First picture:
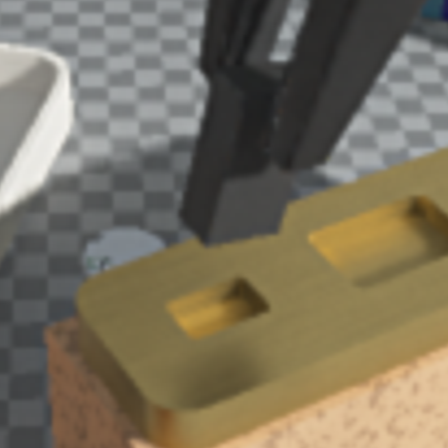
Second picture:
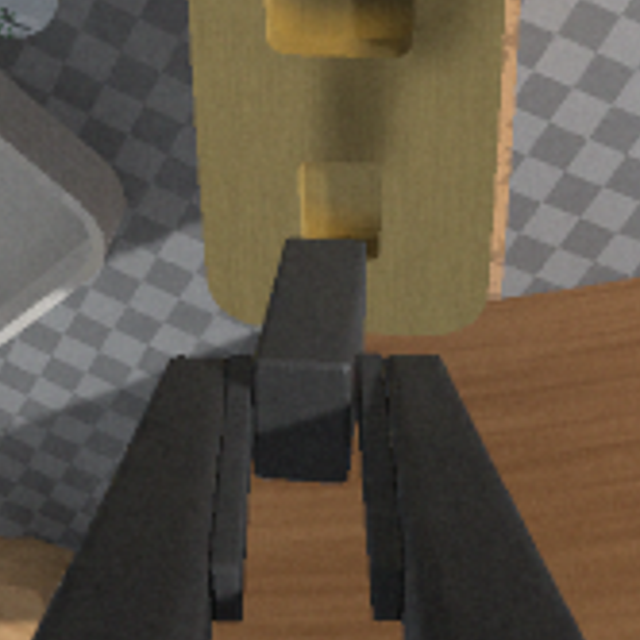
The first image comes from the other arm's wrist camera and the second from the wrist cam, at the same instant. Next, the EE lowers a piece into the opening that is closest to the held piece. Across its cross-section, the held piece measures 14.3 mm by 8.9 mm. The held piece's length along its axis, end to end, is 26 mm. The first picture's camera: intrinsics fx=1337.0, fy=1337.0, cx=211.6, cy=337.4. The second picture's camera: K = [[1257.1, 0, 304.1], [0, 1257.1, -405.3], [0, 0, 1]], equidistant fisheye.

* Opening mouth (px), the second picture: (340, 212)
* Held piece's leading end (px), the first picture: (228, 226)
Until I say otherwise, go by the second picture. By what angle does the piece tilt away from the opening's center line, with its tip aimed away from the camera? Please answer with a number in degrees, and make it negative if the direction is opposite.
+11.5
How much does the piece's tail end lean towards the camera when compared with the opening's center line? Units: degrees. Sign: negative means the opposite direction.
+11.5
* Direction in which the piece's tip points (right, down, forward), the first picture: [-0.22, 0.76, 0.62]
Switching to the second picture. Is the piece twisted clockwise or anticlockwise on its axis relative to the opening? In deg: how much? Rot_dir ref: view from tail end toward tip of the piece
0.0°
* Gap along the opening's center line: 16.5 mm
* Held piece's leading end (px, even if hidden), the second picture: (325, 292)
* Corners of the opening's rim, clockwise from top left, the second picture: (298, 160), (381, 164), (380, 261), (301, 257)
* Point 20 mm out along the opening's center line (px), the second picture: (321, 319)
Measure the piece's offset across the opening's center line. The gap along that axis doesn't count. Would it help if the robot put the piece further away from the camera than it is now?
Yes
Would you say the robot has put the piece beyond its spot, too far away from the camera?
No
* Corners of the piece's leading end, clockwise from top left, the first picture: (179, 217), (249, 205), (276, 234), (205, 247)
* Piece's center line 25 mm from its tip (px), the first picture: (267, 84)
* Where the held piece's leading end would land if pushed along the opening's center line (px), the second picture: (340, 206)
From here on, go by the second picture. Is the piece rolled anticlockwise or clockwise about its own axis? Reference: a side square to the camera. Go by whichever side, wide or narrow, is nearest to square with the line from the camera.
Anticlockwise
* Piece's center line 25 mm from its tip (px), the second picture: (301, 418)
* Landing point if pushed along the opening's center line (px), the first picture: (223, 304)
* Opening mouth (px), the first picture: (218, 307)
